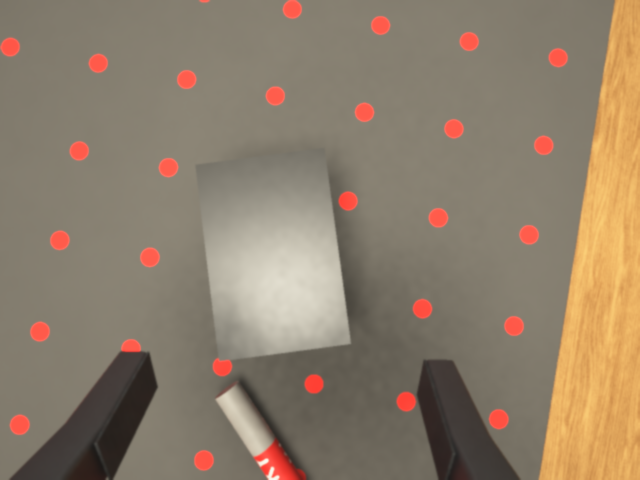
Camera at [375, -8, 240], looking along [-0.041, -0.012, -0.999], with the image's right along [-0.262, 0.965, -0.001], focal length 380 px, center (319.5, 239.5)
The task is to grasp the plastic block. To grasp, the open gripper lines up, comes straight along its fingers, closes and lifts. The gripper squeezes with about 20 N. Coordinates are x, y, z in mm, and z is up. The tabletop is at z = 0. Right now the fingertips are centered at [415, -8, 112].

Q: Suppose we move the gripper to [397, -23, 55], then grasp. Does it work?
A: Yes.

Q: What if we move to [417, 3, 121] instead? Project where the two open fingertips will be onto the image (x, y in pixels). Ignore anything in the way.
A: [175, 396] and [462, 404]

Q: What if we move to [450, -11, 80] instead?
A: [158, 429] and [372, 435]

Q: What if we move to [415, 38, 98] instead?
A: [292, 391] and [532, 398]
